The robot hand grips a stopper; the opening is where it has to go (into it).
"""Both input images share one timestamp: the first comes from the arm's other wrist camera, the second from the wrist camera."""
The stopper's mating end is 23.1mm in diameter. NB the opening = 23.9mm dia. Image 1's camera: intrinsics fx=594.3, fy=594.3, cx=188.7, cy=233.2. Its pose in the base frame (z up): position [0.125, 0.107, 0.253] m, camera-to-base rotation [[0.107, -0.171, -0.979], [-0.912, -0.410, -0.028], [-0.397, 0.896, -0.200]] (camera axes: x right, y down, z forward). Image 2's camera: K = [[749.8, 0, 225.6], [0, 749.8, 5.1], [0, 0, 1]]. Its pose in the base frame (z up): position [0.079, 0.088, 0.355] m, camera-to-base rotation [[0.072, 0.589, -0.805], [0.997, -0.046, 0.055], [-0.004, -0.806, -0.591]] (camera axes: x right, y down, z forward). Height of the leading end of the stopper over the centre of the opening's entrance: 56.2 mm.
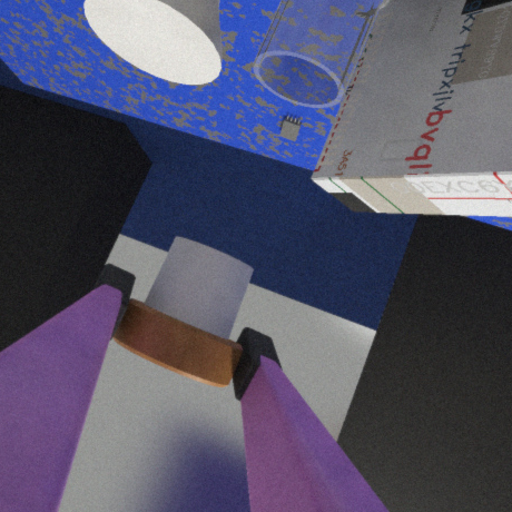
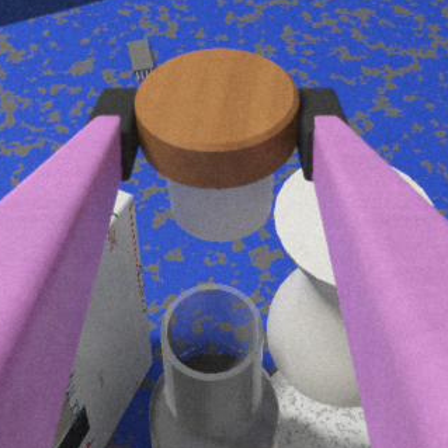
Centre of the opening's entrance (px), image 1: (297, 81)
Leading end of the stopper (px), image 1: (214, 253)
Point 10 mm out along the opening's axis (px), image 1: (284, 111)
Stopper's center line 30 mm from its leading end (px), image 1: (168, 362)
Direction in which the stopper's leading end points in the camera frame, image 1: [0.39, -0.91, 0.11]
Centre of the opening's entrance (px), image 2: (212, 329)
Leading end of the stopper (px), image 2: (221, 202)
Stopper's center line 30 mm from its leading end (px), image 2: (216, 92)
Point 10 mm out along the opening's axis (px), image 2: (211, 307)
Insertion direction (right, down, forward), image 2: [0.00, 0.81, 0.59]
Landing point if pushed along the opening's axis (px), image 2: (223, 342)
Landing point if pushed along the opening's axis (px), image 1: (292, 71)
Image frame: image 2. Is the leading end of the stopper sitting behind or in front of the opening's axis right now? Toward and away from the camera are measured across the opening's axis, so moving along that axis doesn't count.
In front
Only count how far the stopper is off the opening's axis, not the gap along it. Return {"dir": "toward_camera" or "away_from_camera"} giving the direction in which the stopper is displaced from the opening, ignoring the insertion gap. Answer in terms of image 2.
{"dir": "toward_camera"}
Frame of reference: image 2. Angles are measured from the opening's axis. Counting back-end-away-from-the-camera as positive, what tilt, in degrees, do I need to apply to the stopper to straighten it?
-5.3 degrees
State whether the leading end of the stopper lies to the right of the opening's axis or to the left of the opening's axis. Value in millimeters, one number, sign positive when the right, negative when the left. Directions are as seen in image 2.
3
